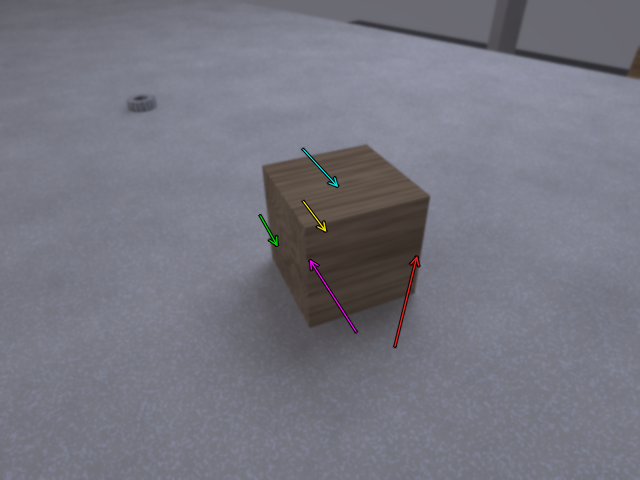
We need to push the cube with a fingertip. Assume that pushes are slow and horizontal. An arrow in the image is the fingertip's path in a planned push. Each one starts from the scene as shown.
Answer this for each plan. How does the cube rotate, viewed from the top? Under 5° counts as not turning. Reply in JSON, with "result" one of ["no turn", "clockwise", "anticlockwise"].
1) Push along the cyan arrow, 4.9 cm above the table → {"result": "no turn"}
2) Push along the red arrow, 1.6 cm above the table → {"result": "anticlockwise"}
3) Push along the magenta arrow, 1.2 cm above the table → {"result": "clockwise"}
